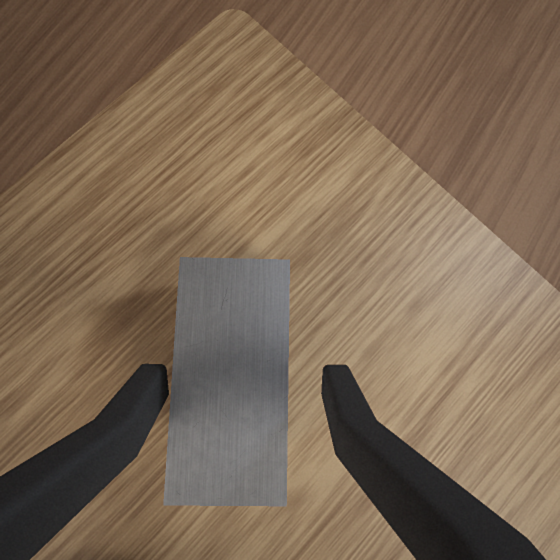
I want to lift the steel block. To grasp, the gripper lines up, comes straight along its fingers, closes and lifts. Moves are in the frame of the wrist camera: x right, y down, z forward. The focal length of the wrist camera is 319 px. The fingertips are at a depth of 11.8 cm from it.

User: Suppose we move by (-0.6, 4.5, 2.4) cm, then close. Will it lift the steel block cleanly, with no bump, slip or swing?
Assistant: No.

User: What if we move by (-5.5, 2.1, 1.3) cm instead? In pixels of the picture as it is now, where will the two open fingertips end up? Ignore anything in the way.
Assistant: (44, 422) and (184, 422)

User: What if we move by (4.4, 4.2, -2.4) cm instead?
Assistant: (289, 550) and (481, 549)

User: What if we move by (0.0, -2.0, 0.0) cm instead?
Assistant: (167, 328) and (321, 329)
